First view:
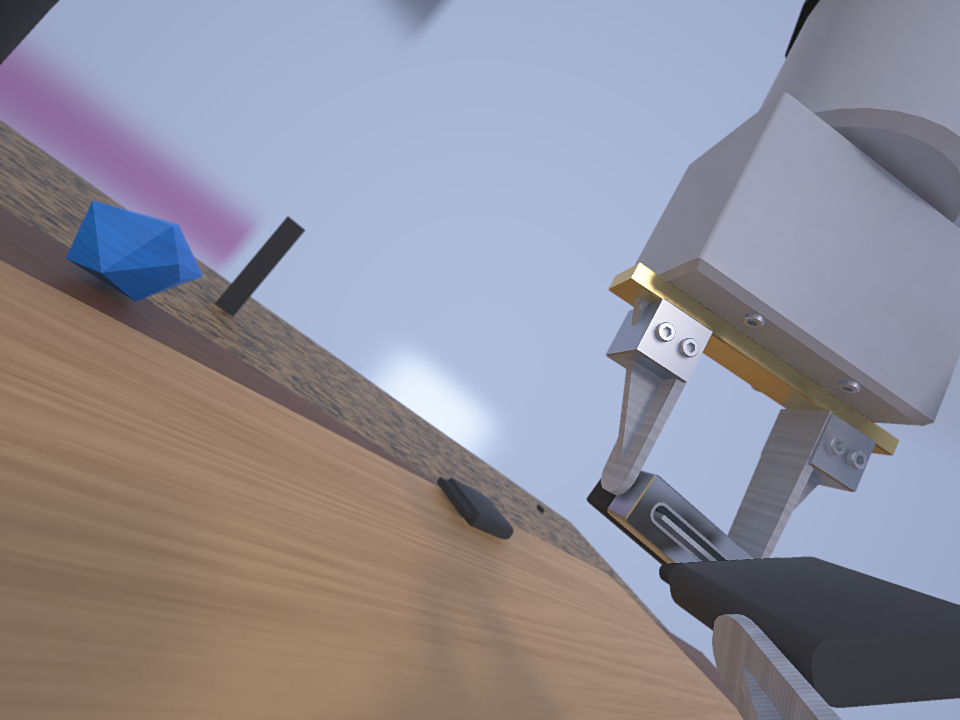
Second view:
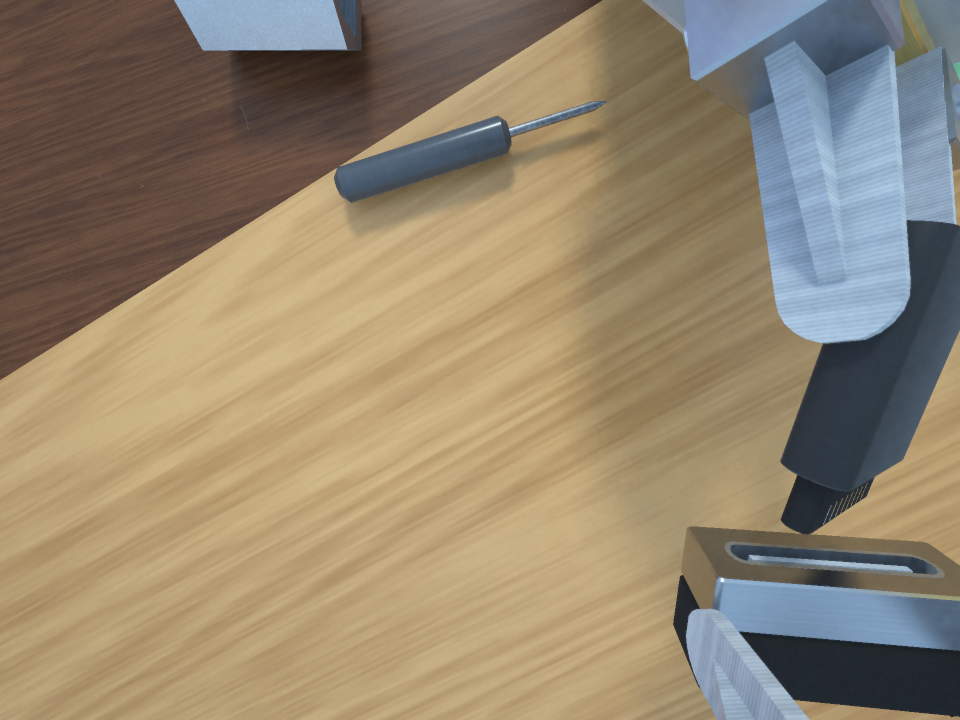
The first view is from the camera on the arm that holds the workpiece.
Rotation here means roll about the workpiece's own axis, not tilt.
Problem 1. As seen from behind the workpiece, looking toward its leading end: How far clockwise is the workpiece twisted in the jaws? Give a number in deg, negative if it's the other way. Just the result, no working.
-1
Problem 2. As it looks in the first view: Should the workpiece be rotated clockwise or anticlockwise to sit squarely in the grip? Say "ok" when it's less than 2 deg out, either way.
ok
